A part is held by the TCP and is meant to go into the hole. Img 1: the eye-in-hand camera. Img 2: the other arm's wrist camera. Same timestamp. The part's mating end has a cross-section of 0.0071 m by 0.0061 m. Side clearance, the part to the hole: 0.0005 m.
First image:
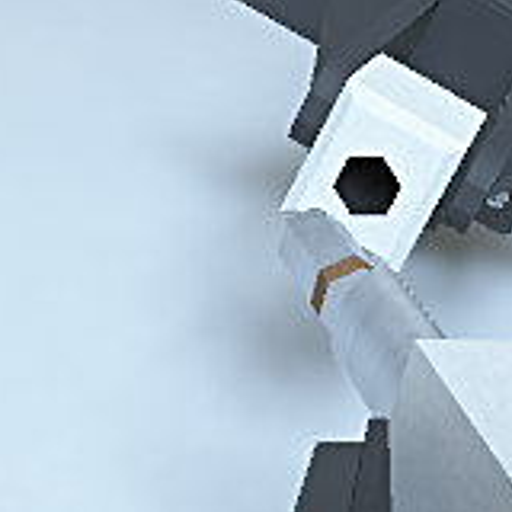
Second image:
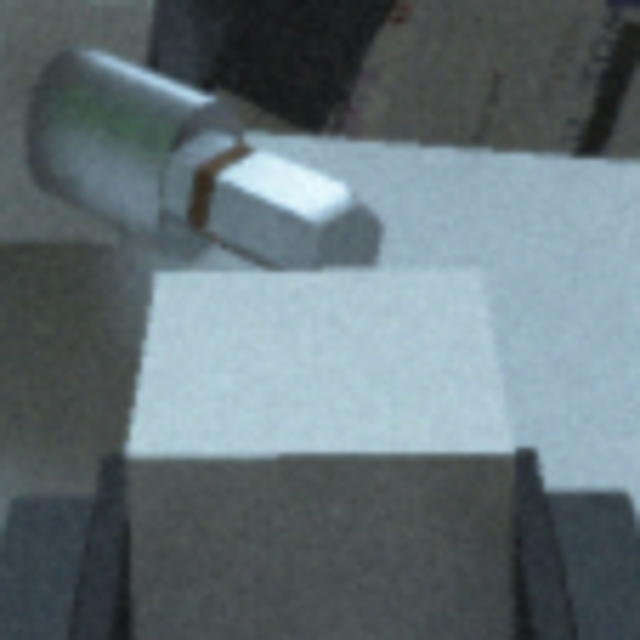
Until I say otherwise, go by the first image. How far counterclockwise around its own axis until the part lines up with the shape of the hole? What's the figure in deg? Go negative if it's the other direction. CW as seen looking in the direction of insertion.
-13
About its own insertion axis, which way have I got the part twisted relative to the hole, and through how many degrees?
Counterclockwise, through 13 degrees.
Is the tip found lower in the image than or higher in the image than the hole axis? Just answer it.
Higher
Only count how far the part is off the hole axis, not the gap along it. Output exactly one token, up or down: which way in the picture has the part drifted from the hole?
up
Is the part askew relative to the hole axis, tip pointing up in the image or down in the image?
Up
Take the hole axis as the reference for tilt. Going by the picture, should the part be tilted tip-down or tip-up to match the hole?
tip-down
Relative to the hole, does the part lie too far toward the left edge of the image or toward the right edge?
It lies too far toward the left edge.
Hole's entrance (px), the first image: (367,186)
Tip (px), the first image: (306,232)
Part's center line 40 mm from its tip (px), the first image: (484,484)
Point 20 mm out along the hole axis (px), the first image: (332,230)
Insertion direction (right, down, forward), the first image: [0.06, -0.29, 0.95]
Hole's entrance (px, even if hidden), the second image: (321,438)
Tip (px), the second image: (348,249)
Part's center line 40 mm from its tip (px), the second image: (17,97)
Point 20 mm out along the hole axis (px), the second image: (320,297)
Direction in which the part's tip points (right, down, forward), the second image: [0.60, 0.27, -0.75]
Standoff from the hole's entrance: 26.4 mm
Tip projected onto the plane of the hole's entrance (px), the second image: (356,426)
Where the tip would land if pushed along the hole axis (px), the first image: (356,174)
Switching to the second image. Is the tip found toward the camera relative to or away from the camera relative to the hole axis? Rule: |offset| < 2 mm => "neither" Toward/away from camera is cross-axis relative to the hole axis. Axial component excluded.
neither
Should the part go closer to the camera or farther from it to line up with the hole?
Farther
